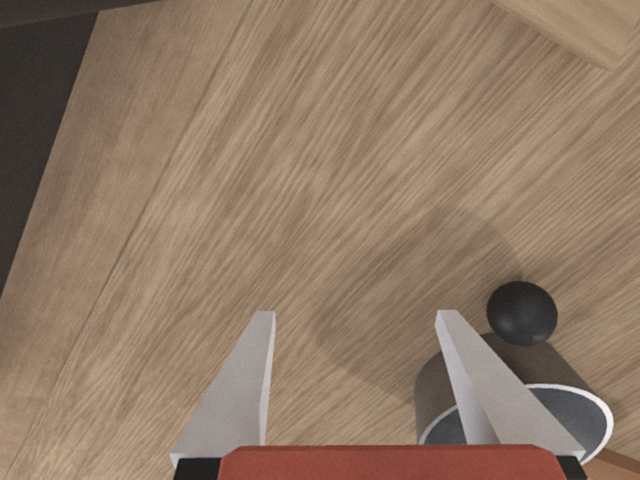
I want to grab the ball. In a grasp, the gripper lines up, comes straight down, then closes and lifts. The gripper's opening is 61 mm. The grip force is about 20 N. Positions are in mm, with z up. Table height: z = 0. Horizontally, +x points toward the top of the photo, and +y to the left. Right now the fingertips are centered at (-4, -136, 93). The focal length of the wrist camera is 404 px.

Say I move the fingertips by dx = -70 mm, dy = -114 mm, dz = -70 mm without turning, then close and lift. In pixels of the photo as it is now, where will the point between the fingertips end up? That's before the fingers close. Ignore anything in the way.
(524, 318)

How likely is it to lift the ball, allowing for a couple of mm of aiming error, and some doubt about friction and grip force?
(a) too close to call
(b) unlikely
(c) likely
c
